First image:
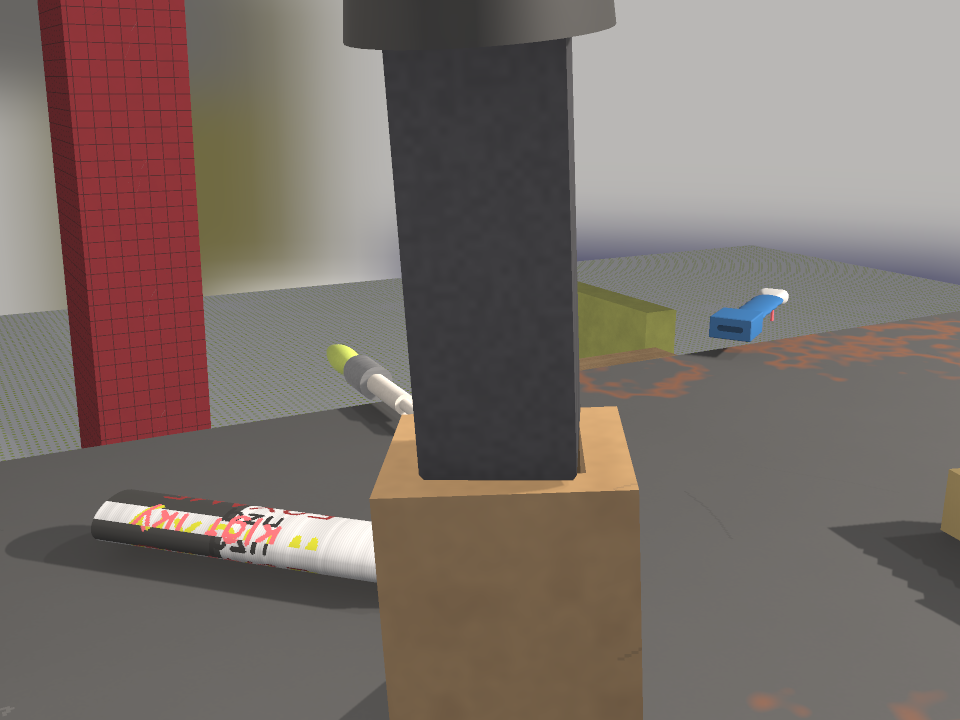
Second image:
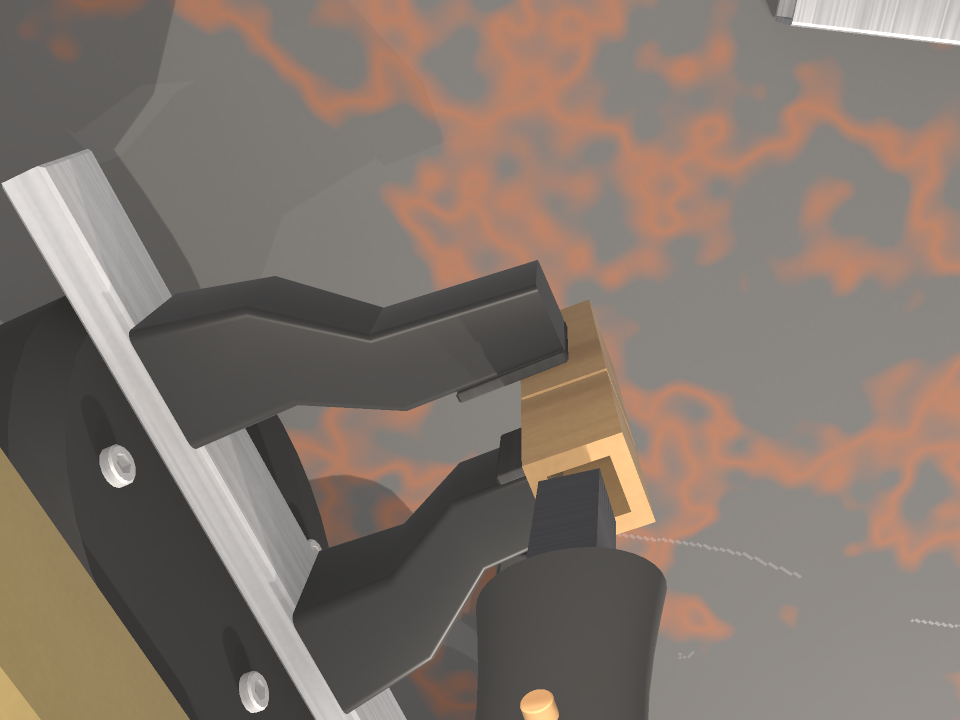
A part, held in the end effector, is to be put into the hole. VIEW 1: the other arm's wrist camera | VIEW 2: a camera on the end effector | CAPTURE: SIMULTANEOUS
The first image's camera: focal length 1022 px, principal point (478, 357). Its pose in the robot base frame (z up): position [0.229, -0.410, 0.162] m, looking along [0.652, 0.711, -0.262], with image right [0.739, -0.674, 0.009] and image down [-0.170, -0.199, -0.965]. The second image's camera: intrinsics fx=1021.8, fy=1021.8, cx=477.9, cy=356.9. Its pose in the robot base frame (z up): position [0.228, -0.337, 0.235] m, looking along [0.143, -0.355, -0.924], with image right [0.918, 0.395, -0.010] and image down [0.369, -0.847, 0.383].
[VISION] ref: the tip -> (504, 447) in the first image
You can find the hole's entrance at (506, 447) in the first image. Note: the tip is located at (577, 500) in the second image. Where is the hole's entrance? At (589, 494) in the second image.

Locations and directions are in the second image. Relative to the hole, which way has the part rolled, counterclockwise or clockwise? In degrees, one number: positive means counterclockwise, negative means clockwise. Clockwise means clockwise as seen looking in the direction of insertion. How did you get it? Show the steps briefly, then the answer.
Across its tip, its midline runs from (547, 506) to (608, 494)
Matched to the hole, that would run from (548, 508) to (607, 492)
So it's rolled about 4° clockwise
So: -4
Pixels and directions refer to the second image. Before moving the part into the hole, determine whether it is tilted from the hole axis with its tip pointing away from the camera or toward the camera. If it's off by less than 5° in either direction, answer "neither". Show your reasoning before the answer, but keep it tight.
If it were straight, the part would be seen about 27° from end-on
It's seen about 29° from end-on
Its back end leans 29 - 27 = 2° away from the camera, so its tip points toward the camera
So: neither
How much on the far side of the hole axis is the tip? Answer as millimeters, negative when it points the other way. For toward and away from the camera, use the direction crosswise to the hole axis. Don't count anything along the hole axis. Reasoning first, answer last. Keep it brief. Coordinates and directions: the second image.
The second image: tip at (577, 500), hole at (589, 494)
The first image: tip at (504, 447), hole at (506, 447)
Let g be the gap along the axis, d the offset away from the second image's camera, and s the offset to the right in the second image
s ≈ -1.2 mm
In the second image it looks 0.4 mm out along the axis: 0.45 g + 0.89 d + 0.01 s = 0.4
In the first image it looks 0.0 mm out along the axis: 0.94 g - 0.09 d + 0.33 s = 0.0
Solving: g = 0.4 mm, d = 0.2 mm
So: 0.2
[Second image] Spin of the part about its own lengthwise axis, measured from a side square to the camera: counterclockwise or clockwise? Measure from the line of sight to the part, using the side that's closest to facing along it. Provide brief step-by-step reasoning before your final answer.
Across its tip, its midline runs from (547, 506) to (608, 494)
Square to the camera, that would run from (546, 497) to (609, 503)
So it's rolled about 19° counterclockwise
So: Counterclockwise
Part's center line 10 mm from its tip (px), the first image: (492, 212)
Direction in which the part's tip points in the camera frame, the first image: [0.06, 0.93, 0.36]
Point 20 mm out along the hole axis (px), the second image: (606, 606)
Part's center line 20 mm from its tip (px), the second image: (567, 622)
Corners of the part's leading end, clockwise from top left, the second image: (538, 479), (599, 466), (616, 520), (555, 533)
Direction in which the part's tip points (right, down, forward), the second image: [0.13, -0.36, 0.92]
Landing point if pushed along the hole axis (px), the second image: (577, 498)
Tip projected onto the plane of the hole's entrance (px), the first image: (505, 458)
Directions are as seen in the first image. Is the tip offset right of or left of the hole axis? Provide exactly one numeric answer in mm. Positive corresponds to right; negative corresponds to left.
-0.1
